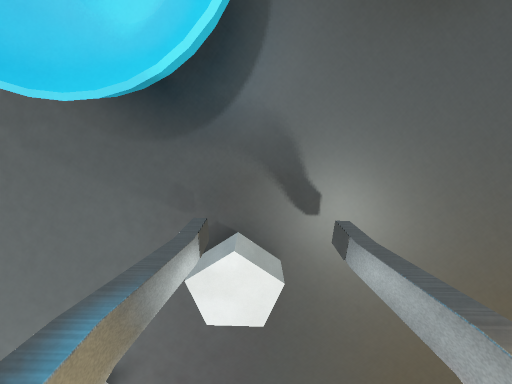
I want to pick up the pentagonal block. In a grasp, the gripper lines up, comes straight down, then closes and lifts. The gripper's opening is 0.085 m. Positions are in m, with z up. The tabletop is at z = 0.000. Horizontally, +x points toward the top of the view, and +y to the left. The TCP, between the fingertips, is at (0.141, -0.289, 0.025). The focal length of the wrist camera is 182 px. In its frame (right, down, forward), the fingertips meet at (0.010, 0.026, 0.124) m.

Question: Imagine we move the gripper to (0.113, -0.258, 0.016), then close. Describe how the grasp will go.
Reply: It slips out as the fingers close.

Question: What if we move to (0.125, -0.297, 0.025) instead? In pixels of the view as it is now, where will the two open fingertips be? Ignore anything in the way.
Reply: (220, 249) and (341, 251)

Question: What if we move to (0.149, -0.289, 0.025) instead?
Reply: (207, 218) and (334, 221)

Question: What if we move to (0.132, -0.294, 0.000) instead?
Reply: (223, 224) and (326, 226)

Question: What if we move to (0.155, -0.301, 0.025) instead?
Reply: (225, 210) and (354, 213)
